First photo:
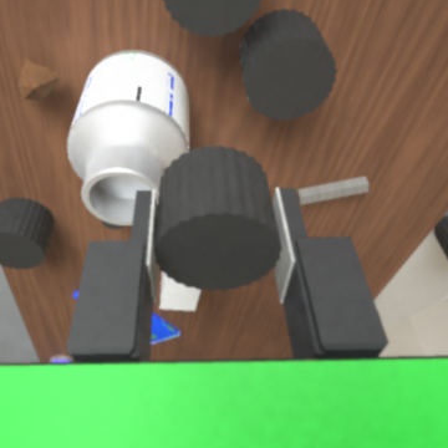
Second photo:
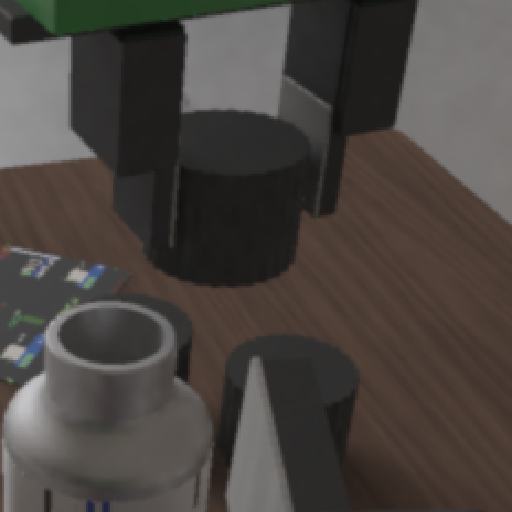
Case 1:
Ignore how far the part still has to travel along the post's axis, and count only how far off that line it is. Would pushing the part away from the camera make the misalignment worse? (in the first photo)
No
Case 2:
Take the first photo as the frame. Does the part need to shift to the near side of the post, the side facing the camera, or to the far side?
far
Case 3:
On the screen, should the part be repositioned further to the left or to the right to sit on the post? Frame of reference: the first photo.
It should be repositioned further to the left.
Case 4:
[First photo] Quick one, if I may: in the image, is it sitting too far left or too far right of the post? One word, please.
right
